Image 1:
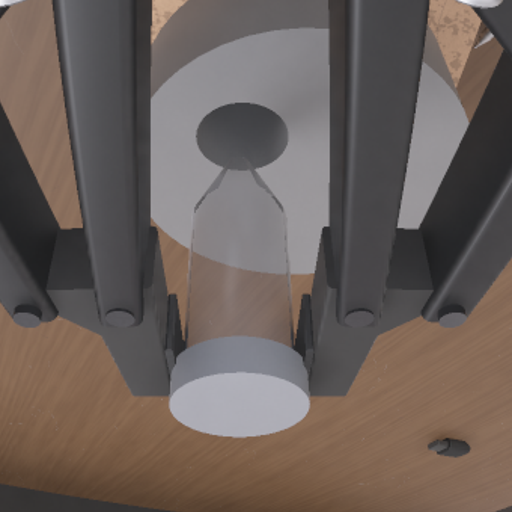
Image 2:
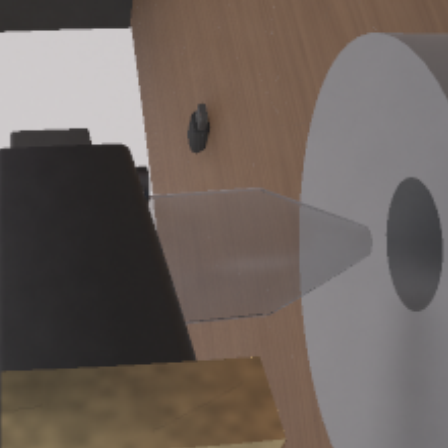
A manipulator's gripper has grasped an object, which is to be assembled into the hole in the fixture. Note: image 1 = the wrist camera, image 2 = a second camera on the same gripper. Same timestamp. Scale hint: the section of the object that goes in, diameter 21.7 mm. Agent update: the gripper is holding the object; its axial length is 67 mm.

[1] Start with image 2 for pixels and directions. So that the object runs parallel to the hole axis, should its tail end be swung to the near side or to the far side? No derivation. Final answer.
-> Far side

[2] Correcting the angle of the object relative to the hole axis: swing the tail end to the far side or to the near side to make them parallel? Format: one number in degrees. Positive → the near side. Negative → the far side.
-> -3

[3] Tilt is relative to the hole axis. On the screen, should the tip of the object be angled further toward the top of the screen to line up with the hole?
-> No
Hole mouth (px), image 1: (242, 138)
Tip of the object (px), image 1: (238, 164)
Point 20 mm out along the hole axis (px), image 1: (242, 194)
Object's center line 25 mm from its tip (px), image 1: (238, 238)
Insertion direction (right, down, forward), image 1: [0.00, -0.88, 0.47]
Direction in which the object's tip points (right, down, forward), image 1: [0.00, -0.85, 0.52]
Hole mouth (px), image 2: (412, 244)
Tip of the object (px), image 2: (365, 241)
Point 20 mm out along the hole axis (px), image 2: (308, 251)
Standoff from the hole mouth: 9.2 mm
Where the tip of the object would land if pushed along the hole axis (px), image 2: (412, 237)
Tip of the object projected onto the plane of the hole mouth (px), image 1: (238, 140)
